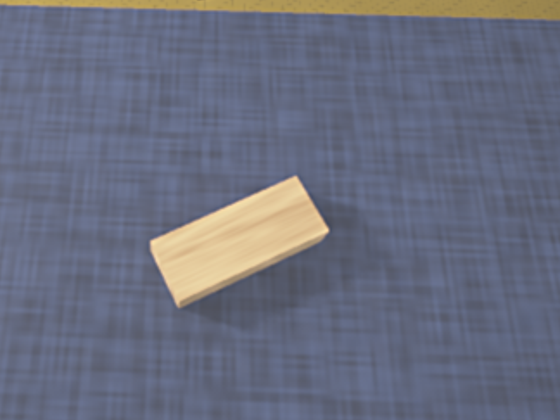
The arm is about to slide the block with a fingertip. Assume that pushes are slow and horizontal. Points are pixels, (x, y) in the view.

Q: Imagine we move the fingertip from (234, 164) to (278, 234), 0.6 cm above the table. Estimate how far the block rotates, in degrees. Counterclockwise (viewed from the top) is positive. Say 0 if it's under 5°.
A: -35
